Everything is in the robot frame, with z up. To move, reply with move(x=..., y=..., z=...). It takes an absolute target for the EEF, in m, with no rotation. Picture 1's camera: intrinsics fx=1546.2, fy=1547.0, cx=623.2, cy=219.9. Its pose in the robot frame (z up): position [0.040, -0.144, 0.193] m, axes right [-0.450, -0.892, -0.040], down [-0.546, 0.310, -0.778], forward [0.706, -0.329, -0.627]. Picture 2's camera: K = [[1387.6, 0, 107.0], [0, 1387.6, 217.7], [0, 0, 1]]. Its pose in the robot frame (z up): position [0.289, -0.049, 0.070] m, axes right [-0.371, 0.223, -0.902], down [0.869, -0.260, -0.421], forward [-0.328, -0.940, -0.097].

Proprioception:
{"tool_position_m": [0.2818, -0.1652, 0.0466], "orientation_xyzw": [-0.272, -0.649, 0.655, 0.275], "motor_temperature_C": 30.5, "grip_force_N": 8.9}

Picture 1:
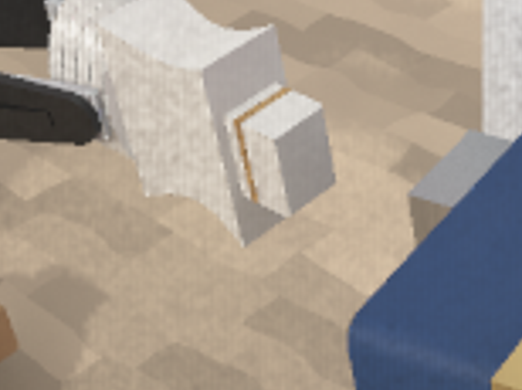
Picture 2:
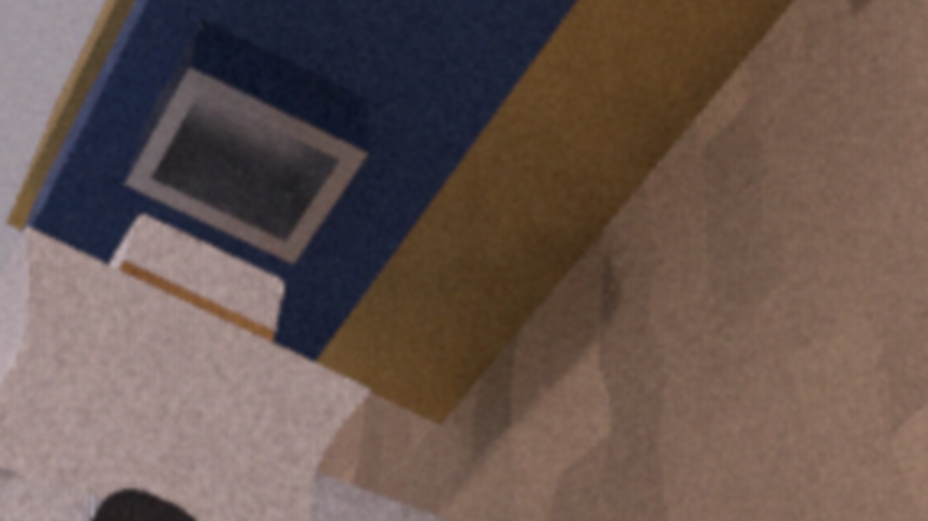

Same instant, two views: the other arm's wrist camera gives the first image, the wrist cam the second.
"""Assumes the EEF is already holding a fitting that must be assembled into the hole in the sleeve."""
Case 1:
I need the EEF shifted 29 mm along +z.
move(x=0.2818, y=-0.1652, z=0.0756)
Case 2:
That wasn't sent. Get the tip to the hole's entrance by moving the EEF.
move(x=0.2613, y=-0.1812, z=0.0426)
